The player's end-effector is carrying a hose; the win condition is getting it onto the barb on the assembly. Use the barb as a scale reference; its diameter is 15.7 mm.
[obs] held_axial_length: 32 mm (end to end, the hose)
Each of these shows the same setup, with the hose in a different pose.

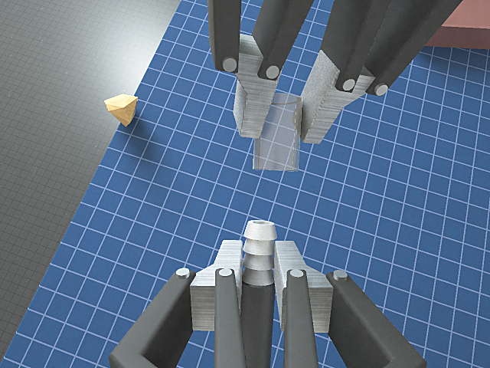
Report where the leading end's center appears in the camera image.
(275, 170)

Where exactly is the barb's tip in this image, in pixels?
(261, 222)

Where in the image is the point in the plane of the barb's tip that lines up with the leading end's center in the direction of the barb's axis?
(271, 223)

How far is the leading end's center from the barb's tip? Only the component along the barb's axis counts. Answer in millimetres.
25 mm

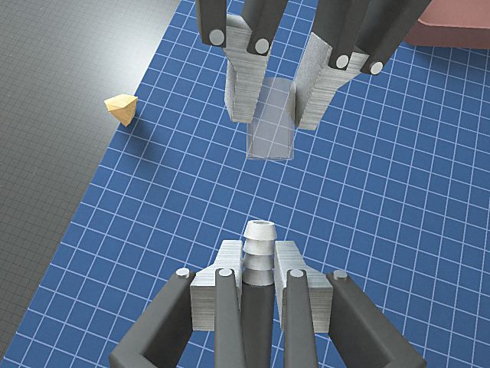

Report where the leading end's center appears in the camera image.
(269, 159)

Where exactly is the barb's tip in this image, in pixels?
(261, 222)

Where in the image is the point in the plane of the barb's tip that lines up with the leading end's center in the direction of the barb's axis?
(265, 225)

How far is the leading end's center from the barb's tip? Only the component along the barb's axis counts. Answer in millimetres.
29 mm

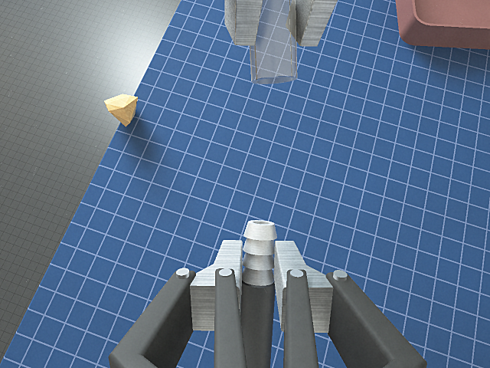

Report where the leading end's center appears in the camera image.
(274, 80)

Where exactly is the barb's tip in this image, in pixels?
(261, 222)

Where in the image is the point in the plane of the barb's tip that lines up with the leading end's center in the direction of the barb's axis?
(265, 222)

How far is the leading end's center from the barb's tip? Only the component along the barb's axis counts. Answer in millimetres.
65 mm

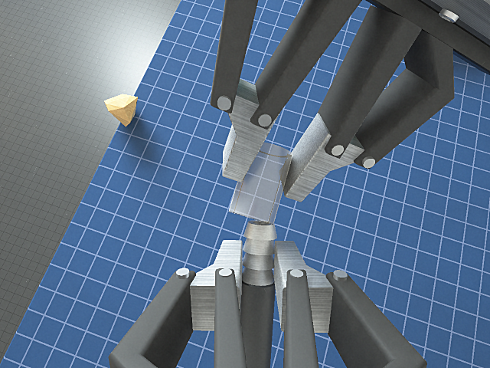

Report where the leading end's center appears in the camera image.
(250, 218)

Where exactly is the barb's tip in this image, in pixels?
(261, 222)

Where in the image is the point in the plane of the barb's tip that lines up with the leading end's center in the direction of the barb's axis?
(250, 224)

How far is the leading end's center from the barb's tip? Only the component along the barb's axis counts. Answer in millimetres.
3 mm

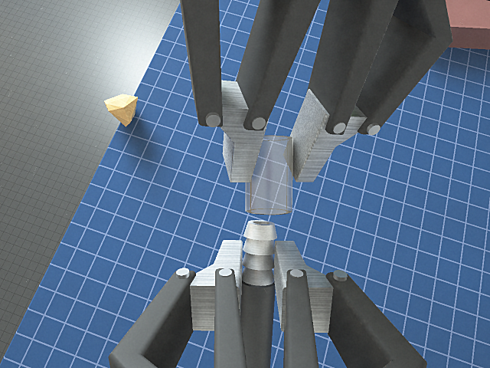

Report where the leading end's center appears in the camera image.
(268, 211)

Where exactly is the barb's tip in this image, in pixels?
(261, 222)

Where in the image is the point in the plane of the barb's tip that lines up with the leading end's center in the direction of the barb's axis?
(267, 225)

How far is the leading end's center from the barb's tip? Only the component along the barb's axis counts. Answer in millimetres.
6 mm

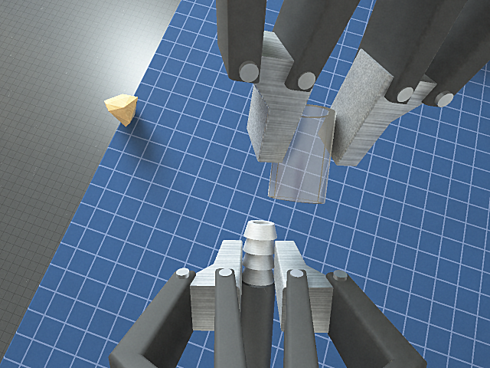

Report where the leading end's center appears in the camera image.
(295, 199)

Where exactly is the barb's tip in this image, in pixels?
(261, 222)

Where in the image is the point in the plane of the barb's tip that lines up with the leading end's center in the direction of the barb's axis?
(293, 238)

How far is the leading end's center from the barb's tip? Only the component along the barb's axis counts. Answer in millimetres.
14 mm
